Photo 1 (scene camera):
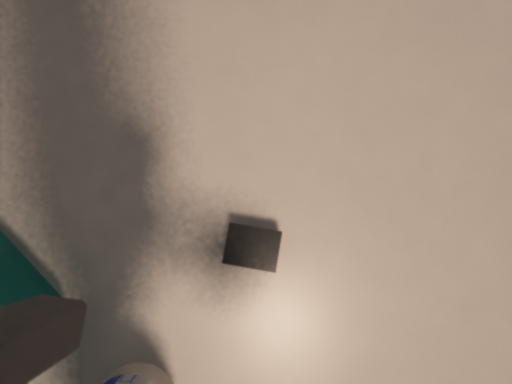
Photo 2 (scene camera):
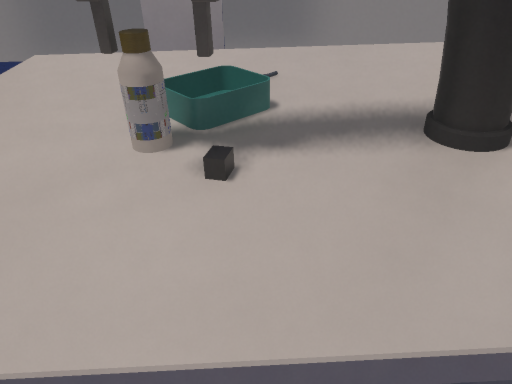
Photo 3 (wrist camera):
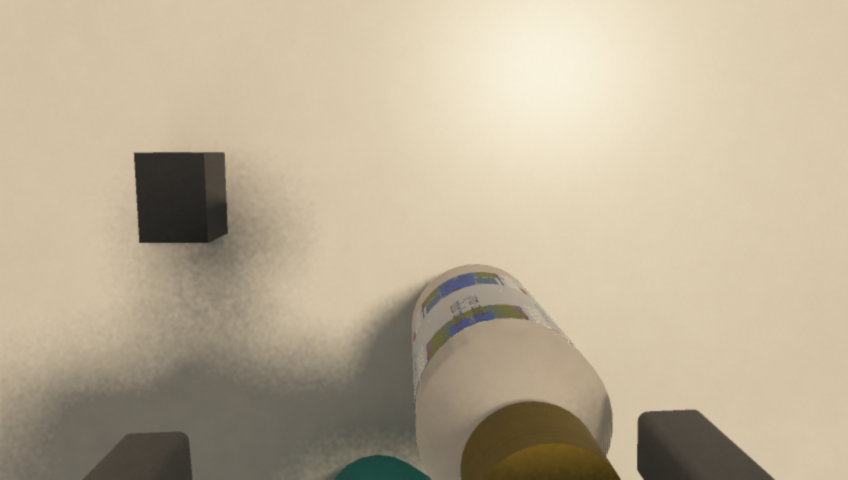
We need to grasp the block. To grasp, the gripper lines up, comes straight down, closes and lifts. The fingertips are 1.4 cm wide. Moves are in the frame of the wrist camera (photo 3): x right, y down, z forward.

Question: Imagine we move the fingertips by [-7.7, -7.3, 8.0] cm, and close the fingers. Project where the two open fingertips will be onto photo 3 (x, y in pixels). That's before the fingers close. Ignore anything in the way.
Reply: [45, 151] and [321, 142]

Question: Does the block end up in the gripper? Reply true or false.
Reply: true

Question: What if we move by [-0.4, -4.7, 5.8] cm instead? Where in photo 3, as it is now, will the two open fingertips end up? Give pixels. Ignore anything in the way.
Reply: [251, 228] and [556, 218]

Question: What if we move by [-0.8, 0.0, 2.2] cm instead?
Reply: [192, 429] and [571, 412]

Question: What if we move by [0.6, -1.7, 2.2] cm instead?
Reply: [254, 357] and [632, 342]

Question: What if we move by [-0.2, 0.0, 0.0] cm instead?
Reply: [181, 461] and [623, 441]

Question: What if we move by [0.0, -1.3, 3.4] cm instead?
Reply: [241, 361] and [590, 347]
